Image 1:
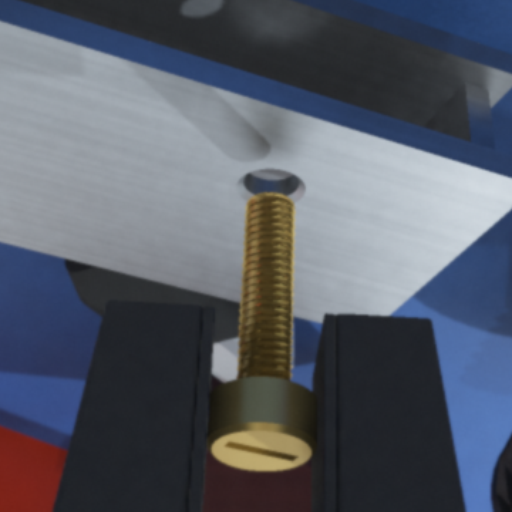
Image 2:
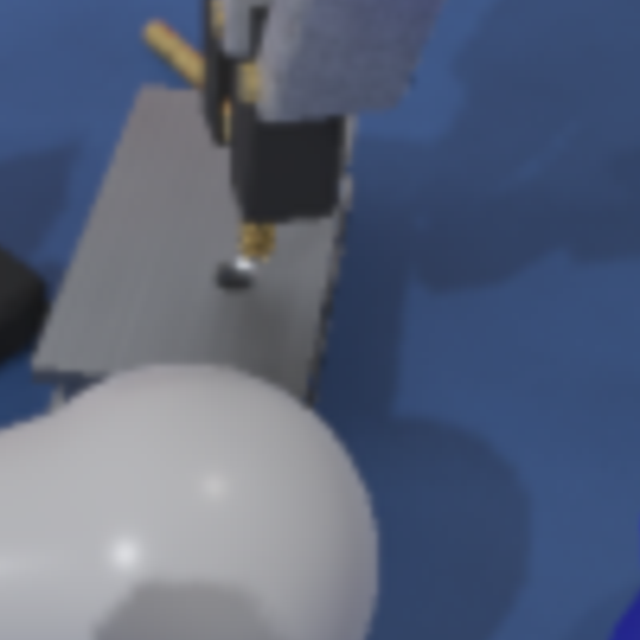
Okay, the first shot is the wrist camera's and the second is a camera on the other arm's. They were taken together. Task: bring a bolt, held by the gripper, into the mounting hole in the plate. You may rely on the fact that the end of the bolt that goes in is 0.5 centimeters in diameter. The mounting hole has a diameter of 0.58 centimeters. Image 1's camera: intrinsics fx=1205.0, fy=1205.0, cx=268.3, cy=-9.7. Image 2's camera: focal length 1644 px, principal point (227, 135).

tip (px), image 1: (270, 204)
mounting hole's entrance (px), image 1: (271, 188)
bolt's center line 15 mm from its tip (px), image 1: (265, 346)
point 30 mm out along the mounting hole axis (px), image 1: (260, 484)
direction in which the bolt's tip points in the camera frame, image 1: [0.03, -0.73, 0.68]
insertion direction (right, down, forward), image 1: [0.03, -0.73, 0.68]
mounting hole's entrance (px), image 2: (235, 275)
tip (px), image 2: (256, 250)
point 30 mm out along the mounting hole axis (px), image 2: (238, 96)
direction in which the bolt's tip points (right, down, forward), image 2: [-0.01, 0.83, 0.55]
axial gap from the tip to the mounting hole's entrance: 4 mm
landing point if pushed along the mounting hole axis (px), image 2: (255, 272)
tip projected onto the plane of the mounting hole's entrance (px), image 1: (271, 171)
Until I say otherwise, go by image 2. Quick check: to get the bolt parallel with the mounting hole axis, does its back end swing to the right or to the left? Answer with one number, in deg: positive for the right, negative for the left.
0
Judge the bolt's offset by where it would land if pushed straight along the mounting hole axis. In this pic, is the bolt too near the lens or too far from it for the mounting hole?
Too far
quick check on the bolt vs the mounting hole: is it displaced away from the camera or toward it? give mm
away from the camera, 1 mm
